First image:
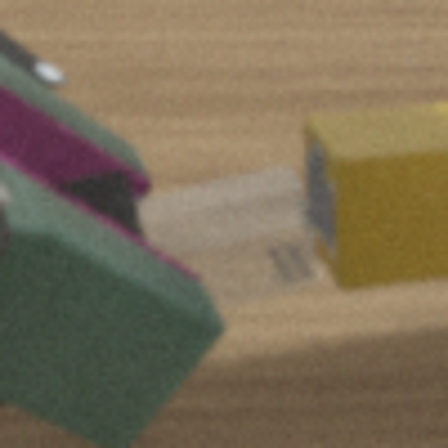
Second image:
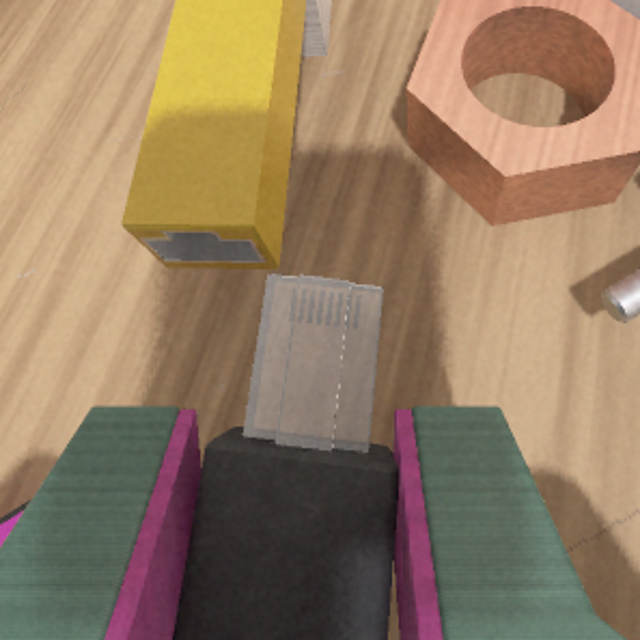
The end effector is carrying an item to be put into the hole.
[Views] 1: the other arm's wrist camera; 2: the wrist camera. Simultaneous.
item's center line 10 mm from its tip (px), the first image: (202,251)
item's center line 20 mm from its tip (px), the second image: (300,502)
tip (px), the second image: (326,283)

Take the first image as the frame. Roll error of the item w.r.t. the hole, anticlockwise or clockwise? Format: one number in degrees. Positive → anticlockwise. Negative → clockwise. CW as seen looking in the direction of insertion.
-6

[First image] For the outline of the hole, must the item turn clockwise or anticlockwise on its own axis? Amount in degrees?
6° anticlockwise

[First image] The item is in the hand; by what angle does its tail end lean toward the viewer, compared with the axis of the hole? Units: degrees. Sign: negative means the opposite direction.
-8

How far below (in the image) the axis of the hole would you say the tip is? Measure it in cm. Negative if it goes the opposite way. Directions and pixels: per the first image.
+0.22

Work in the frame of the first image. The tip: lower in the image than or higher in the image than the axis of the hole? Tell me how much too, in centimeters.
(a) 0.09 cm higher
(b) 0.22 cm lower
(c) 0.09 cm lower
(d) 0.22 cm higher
b

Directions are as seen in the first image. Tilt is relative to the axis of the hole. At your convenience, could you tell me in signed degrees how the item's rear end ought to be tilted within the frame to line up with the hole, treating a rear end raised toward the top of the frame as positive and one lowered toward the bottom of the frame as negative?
+7°

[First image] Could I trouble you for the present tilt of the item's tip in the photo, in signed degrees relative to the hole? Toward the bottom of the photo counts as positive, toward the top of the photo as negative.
-7°
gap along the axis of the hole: 0.46 cm
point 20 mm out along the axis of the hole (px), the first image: (122,223)
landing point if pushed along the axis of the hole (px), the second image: (329,241)
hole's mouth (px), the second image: (205,250)
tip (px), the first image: (307,226)
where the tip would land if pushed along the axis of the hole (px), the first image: (354,221)
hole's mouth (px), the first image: (320,202)

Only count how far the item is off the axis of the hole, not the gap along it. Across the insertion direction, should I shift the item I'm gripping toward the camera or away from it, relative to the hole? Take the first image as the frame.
I should shift it away from the camera.
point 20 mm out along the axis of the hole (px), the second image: (172,444)

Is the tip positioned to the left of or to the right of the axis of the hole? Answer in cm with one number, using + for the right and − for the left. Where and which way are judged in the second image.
+1.36

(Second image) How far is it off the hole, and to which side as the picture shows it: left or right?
13.6 mm to the right
